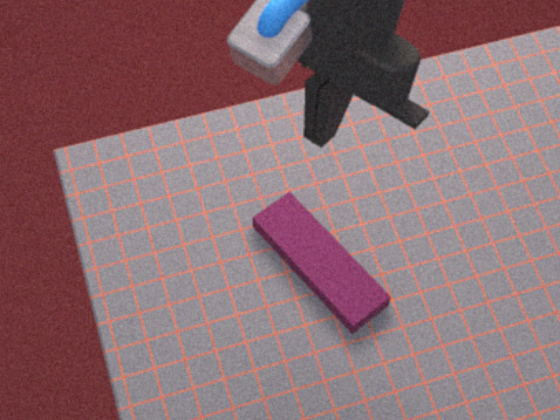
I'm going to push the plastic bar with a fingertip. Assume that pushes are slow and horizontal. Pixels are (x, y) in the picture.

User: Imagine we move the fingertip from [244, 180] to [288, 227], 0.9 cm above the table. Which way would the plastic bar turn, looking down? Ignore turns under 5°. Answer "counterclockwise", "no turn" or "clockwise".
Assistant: no turn
